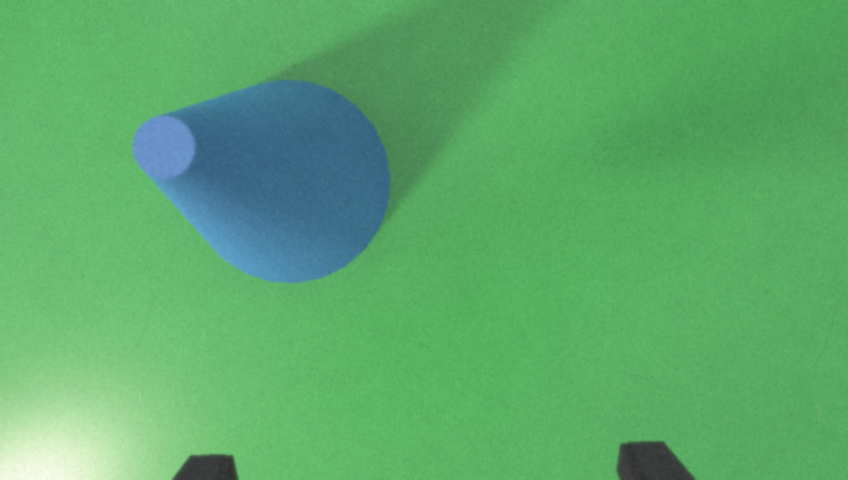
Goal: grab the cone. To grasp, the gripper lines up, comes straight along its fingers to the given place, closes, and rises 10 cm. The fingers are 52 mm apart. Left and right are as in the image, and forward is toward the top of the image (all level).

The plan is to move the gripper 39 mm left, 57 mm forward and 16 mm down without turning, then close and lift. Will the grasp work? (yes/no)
no
